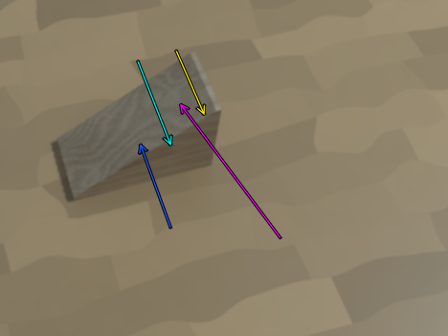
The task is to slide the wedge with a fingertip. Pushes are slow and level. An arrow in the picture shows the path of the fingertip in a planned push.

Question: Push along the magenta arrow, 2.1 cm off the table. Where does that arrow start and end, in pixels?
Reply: From (280, 237) to (180, 104)

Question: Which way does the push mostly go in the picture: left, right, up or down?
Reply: up

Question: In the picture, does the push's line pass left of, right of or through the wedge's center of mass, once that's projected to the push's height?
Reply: Right of it

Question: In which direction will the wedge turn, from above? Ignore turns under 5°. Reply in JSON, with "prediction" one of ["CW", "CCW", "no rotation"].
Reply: {"prediction": "CCW"}
